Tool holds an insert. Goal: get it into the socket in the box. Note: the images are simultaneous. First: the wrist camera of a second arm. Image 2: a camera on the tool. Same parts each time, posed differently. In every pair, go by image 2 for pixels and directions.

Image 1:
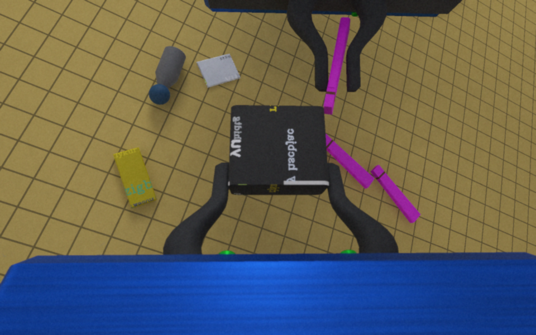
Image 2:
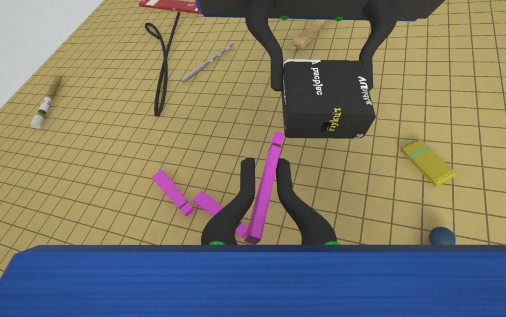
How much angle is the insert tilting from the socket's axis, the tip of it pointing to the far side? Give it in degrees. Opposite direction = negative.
3
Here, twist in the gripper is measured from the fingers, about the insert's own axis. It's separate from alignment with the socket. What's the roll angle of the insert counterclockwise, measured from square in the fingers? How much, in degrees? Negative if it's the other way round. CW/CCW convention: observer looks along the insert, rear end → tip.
-12
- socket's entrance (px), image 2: [325, 127]
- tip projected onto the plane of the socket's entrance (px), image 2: [277, 129]

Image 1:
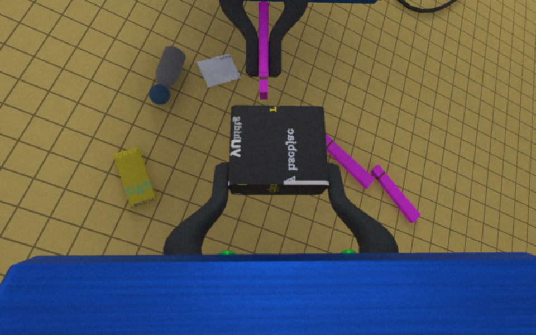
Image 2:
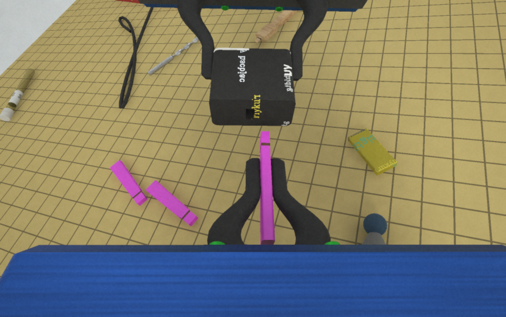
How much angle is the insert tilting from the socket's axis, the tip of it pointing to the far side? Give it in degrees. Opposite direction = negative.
0
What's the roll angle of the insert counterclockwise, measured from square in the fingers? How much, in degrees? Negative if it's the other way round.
-2
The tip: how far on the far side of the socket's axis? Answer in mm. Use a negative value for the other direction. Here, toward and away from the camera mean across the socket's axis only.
2.1
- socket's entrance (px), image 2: [250, 114]
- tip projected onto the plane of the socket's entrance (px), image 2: [264, 116]

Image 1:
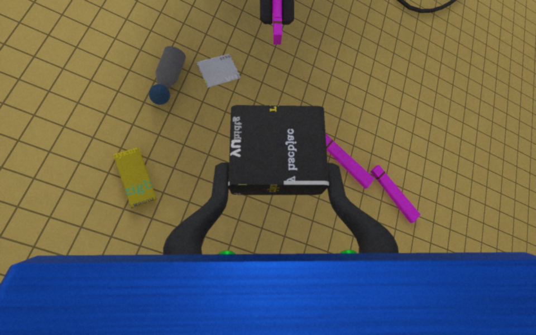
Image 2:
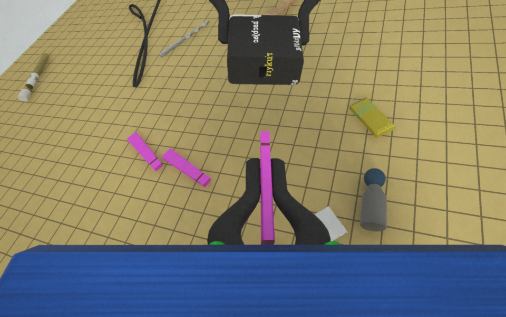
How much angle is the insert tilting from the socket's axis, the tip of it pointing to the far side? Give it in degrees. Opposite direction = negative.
0
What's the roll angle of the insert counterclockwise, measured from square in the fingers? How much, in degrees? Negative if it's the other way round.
0
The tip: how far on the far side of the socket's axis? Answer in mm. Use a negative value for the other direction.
0.0
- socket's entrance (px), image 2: [262, 72]
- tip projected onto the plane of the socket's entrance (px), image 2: [262, 72]

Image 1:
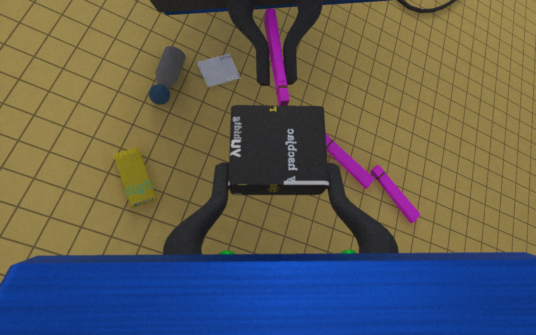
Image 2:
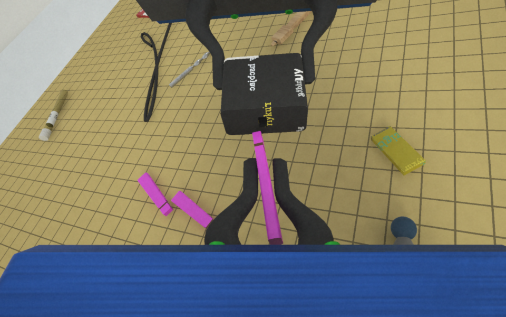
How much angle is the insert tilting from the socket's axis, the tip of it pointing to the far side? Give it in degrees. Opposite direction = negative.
1
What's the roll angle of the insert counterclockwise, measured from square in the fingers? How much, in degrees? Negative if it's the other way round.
12
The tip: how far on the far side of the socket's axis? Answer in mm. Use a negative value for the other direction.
1.6
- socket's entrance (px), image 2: [262, 122]
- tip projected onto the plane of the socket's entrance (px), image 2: [257, 124]

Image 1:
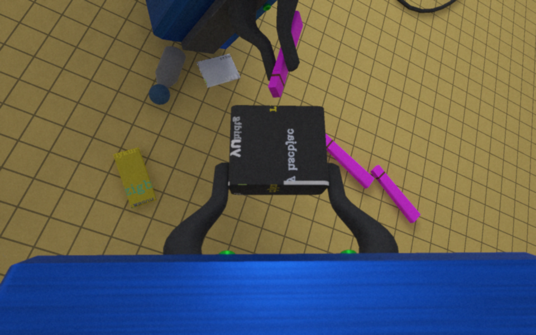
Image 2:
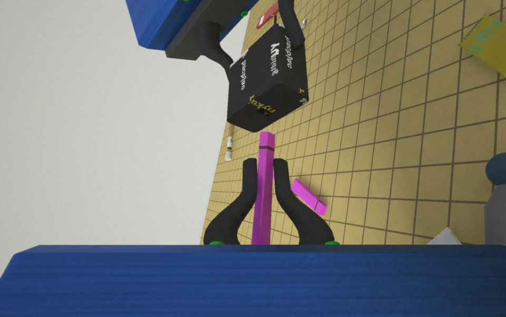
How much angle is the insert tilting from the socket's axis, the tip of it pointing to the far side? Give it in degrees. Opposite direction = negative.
-16
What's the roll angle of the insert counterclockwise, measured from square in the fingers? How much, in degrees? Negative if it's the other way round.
31
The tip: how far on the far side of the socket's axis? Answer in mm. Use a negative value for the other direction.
-1.5
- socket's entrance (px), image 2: [265, 112]
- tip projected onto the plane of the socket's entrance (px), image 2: [267, 110]
